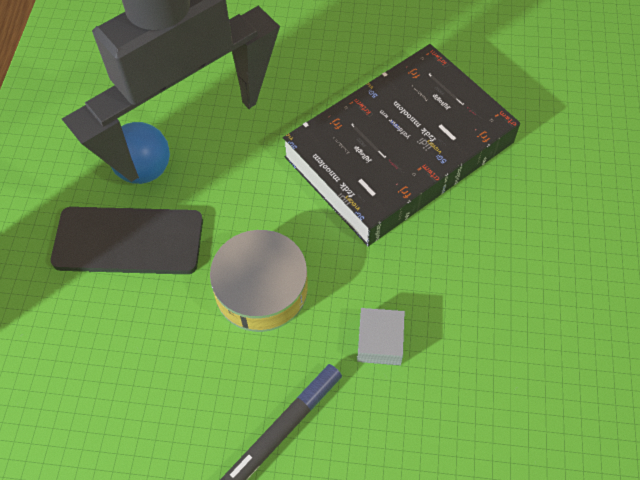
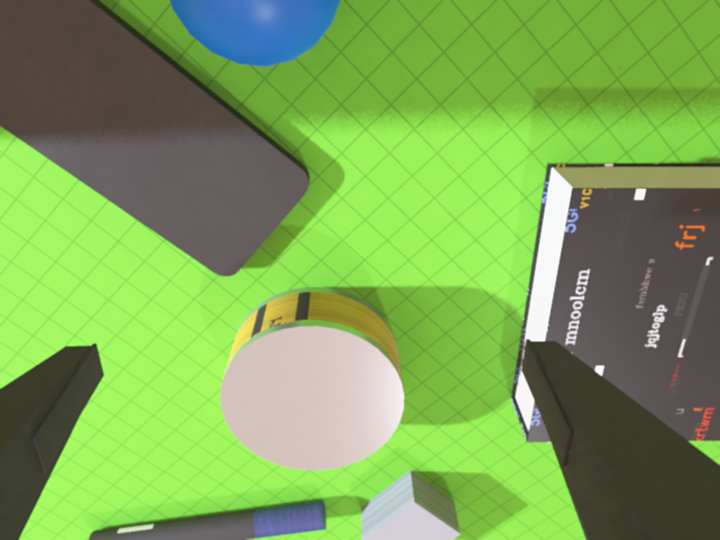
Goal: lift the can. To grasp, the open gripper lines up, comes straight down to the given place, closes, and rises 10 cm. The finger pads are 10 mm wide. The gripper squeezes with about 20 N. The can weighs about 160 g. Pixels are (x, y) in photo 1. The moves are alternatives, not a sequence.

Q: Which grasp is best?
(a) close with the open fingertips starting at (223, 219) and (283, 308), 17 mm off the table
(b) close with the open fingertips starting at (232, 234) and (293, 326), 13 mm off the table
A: (b)

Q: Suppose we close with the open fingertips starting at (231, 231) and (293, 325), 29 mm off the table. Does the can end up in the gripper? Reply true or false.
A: true

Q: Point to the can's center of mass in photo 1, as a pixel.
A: (259, 280)
